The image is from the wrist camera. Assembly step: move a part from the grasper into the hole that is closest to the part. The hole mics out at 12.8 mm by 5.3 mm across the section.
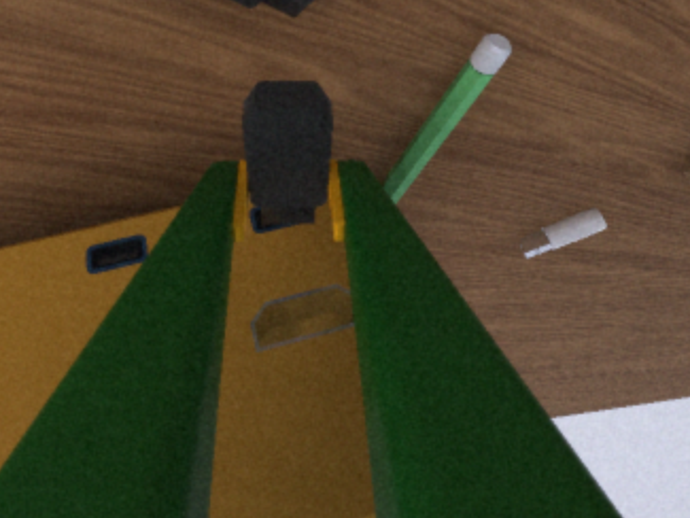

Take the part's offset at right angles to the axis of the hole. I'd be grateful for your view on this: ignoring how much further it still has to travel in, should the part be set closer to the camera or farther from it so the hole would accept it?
farther
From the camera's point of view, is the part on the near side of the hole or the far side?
The near side.
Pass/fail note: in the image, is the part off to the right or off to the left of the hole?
Off to the right
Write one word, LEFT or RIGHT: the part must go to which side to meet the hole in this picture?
LEFT
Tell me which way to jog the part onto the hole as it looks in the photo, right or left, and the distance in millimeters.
Left, 2.2 millimeters
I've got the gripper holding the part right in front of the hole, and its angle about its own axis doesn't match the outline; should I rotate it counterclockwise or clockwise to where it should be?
Rotate it 14° counterclockwise.
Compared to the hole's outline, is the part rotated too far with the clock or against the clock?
with
